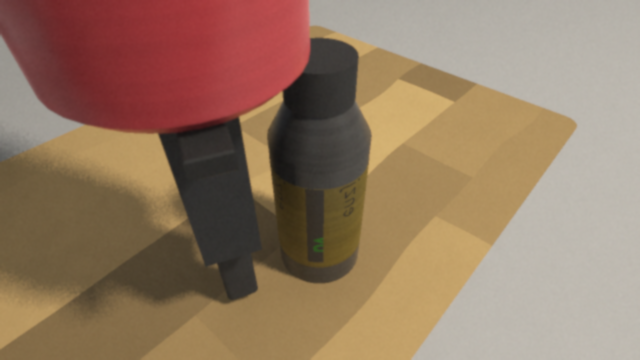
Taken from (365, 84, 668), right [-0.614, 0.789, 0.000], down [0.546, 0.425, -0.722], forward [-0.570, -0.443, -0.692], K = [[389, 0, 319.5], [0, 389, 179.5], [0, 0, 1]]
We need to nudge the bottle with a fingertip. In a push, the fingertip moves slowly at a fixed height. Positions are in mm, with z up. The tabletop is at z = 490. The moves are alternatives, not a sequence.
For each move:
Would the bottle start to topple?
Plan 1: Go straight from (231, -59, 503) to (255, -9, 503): No
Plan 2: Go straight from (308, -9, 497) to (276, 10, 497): No
